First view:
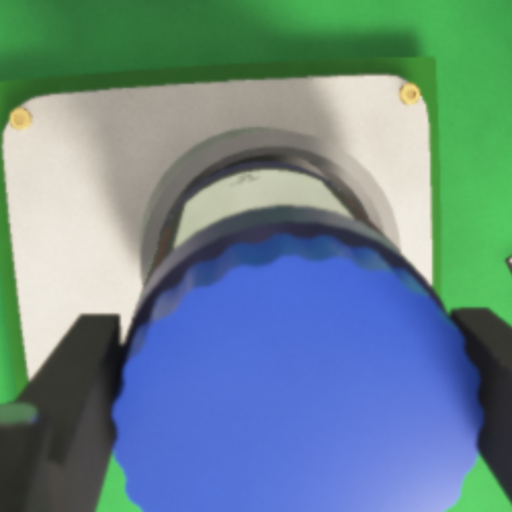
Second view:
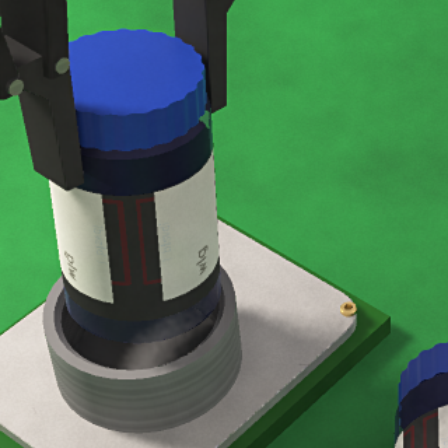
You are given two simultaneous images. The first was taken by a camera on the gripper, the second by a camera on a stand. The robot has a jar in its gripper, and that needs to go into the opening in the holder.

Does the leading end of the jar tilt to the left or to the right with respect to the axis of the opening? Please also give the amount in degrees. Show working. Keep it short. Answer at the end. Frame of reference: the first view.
Leading end at (264, 268)
50 mm back along its center line: (281, 343)
If it were straight, that would be at (311, 330)
The difference has a component of 30.2 px to the left
At about 5.95 px/mm, that's 30.2 / 5.95 = 5.1 mm
Its tail end leans asin(5.1 / 50) = 6° that way, so its leading end points to the right
Final answer: 6 degrees right

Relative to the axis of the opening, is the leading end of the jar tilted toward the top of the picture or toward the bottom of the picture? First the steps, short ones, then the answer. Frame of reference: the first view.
Leading end at (264, 268)
50 mm back along its center line: (281, 343)
If it were straight, that would be at (311, 330)
The difference has a component of 11.9 px toward the bottom of the picture
At about 5.8 px/mm, that's 11.9 / 5.8 = 2.1 mm
Its tail end leans asin(2.1 / 50) = 2° that way, so its leading end points toward the top of the picture
Final answer: Up
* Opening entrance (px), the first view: (274, 264)
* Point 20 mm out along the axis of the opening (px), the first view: (290, 284)
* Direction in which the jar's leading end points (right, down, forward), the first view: [0.00, -0.22, 0.98]
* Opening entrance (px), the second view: (139, 306)
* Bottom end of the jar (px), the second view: (144, 296)
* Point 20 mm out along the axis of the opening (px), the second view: (131, 262)
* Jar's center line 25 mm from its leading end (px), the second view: (138, 235)
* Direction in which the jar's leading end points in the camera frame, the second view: [-0.05, 0.78, 0.62]
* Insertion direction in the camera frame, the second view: [-0.01, 0.72, 0.70]
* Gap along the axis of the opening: 2.6 mm
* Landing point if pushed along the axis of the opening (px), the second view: (145, 301)
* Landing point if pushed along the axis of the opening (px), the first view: (263, 266)

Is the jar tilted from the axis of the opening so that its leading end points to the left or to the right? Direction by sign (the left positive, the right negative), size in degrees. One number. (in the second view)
4

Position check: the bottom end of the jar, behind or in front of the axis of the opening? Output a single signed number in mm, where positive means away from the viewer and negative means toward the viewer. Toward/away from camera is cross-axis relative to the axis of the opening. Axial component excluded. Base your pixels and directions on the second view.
1.6
